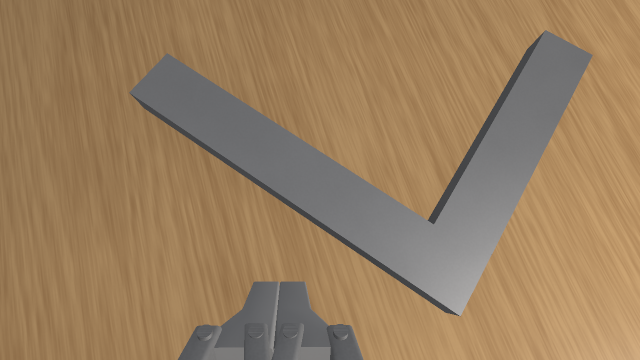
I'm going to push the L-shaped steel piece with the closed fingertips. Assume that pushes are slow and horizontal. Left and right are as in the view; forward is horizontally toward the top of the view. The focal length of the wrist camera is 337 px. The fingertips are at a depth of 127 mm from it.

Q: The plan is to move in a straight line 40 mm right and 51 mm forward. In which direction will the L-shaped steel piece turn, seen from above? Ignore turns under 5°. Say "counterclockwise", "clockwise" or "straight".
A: straight
